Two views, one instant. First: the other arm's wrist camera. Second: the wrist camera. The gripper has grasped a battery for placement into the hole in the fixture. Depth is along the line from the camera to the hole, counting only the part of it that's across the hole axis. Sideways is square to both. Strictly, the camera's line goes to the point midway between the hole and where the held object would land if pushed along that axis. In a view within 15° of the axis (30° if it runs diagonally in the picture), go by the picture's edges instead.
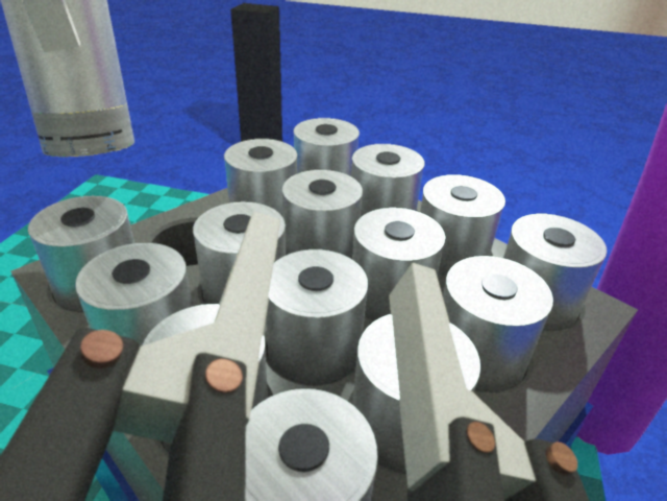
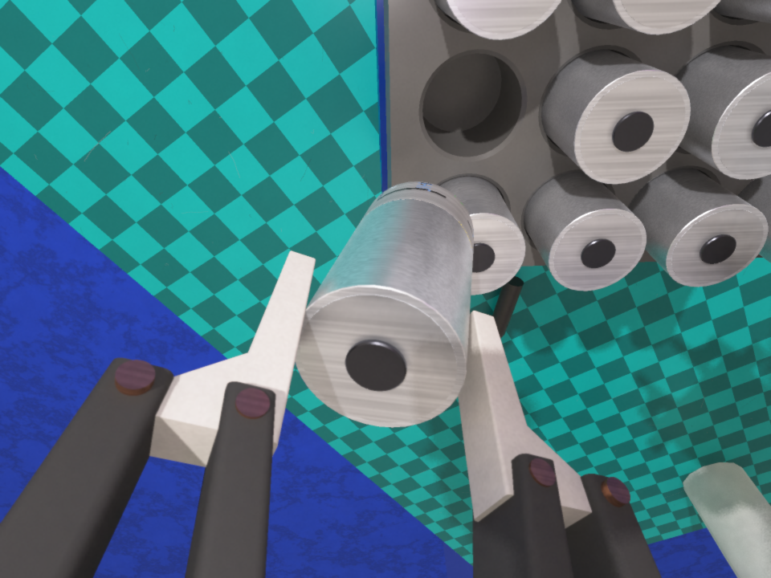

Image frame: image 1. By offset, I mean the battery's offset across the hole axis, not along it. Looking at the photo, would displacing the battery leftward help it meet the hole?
No
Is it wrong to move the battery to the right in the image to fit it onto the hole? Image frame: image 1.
No
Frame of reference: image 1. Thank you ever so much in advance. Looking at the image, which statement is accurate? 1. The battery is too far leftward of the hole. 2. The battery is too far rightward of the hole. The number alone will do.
1
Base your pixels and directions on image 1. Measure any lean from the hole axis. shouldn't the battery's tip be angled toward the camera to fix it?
no
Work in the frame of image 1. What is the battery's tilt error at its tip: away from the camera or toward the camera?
The tip is off by 13° toward the camera.
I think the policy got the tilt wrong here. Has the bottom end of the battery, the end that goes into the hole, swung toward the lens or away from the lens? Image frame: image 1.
toward
